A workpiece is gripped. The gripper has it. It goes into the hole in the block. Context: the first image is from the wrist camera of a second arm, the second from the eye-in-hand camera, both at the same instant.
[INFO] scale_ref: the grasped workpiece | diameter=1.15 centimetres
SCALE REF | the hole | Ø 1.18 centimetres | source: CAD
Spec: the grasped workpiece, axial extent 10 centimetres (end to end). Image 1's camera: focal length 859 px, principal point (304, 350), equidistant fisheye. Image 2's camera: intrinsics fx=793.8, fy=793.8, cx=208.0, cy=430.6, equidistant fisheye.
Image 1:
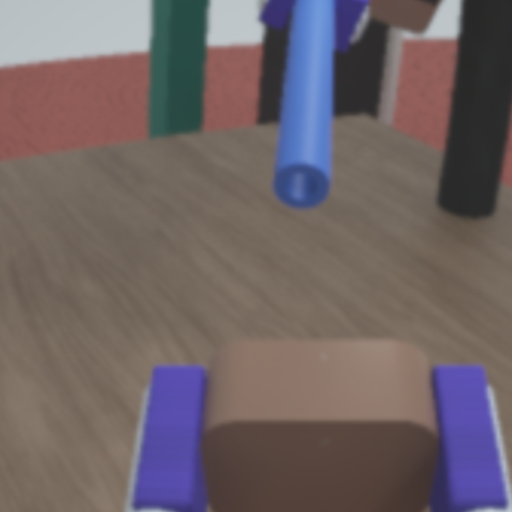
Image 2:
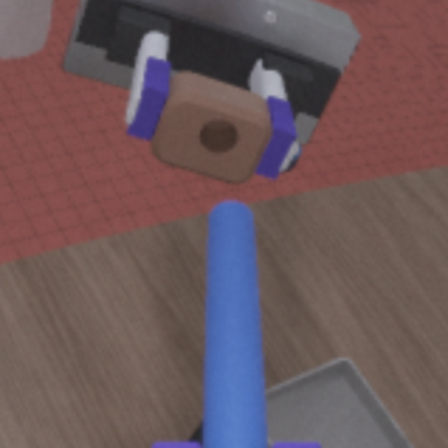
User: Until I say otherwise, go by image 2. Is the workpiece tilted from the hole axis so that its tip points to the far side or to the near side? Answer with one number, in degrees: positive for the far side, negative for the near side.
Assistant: 3
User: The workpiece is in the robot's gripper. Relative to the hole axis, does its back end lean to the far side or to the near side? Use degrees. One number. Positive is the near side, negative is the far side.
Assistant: 3
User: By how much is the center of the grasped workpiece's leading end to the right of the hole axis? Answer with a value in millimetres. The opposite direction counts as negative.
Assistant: 2.1
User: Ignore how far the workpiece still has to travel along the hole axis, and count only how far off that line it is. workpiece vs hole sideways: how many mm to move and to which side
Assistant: 2.1 mm, left
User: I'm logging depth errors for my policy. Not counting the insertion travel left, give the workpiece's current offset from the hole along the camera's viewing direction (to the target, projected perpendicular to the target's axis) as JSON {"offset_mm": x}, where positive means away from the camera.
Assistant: {"offset_mm": -1.1}
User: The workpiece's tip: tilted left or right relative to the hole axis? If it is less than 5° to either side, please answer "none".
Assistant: none
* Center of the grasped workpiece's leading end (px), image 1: (301, 186)
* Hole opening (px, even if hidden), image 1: (309, 376)
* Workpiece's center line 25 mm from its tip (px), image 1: (305, 121)
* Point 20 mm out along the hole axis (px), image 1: (309, 293)
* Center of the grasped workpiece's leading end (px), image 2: (231, 220)
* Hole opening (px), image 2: (218, 136)
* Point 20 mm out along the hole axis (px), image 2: (220, 167)
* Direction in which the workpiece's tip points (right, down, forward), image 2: [0.01, -0.71, 0.70]
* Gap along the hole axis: 50.5 mm
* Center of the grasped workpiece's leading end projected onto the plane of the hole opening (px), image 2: (225, 132)
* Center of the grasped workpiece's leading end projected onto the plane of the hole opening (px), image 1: (300, 367)
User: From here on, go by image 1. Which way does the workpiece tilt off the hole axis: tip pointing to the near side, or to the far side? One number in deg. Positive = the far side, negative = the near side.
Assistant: 2
